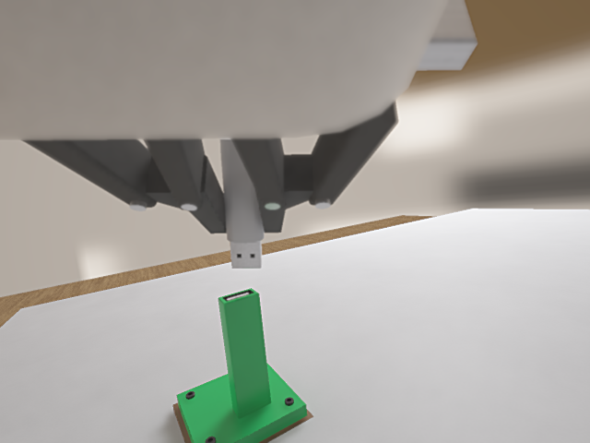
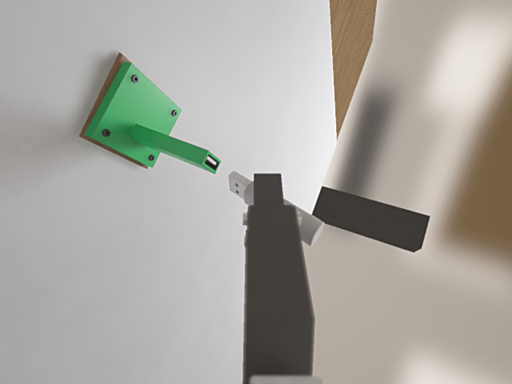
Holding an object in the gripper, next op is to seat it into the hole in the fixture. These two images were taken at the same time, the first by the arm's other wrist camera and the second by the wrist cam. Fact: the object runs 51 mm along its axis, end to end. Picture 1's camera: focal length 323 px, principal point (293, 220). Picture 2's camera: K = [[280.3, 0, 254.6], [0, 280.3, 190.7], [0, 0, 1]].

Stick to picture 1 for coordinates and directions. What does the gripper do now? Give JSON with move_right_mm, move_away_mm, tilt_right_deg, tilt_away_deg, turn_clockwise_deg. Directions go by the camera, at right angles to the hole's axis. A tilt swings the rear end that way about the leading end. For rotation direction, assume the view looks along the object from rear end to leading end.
{"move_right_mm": -4.9, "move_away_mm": 2.9, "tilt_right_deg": -3, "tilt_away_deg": 9, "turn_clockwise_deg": -30}
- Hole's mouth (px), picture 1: (238, 295)
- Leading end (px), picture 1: (247, 266)
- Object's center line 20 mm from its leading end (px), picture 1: (244, 219)
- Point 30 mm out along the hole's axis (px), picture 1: (229, 225)
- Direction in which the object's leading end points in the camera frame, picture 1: [0.01, 0.95, 0.31]
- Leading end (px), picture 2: (231, 180)
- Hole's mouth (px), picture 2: (212, 162)
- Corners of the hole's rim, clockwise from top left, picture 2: (208, 153), (219, 162), (215, 171), (204, 163)
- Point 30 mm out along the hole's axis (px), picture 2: (261, 181)
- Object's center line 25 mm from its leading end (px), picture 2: (270, 205)
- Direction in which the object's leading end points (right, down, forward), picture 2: [-0.78, -0.49, 0.40]
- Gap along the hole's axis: 13 mm
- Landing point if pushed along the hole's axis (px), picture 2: (211, 172)
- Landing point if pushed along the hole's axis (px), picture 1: (250, 295)
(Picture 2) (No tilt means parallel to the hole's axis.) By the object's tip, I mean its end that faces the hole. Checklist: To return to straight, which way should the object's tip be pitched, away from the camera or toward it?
The tip should be pitched 2° toward the camera.
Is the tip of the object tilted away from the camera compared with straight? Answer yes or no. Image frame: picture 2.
yes
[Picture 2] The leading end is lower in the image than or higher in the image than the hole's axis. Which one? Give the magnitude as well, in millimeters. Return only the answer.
5 mm lower
